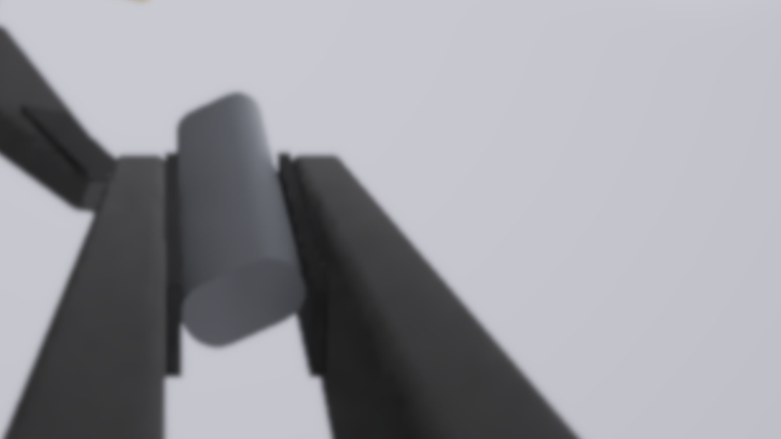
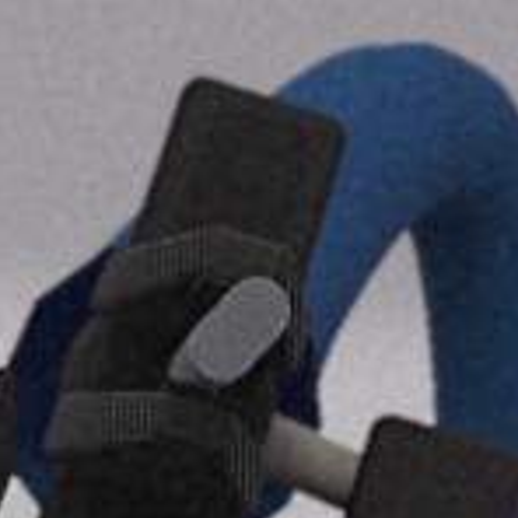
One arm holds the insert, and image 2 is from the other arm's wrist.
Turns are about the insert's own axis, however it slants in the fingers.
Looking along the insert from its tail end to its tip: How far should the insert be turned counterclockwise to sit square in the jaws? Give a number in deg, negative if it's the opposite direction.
-26.1
